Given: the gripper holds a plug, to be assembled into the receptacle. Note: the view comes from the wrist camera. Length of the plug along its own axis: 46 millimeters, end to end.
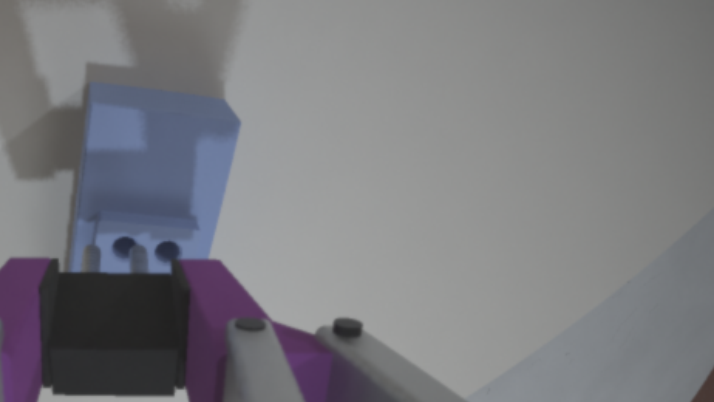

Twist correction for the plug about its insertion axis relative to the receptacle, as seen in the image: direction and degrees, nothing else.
clockwise 7°
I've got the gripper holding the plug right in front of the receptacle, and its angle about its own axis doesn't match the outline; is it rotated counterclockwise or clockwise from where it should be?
It's rotated 7° counterclockwise from where it should be.
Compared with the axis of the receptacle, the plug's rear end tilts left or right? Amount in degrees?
left, 3 deg
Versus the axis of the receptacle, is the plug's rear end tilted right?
no
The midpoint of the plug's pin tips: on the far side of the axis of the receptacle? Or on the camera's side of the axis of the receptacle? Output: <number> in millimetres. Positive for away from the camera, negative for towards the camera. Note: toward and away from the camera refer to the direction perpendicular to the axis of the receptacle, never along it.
-6.1
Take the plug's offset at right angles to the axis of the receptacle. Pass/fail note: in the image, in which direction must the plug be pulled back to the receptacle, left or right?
Right
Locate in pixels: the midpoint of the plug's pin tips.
(115, 252)
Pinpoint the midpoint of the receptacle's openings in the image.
(146, 251)
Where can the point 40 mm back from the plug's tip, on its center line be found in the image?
(113, 354)
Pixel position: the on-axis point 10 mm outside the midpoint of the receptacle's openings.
(149, 270)
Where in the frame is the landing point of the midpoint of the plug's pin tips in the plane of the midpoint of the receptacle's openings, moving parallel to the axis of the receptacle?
(113, 236)
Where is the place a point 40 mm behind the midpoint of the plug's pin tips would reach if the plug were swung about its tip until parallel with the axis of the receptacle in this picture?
(123, 354)
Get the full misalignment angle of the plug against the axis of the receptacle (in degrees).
3 deg
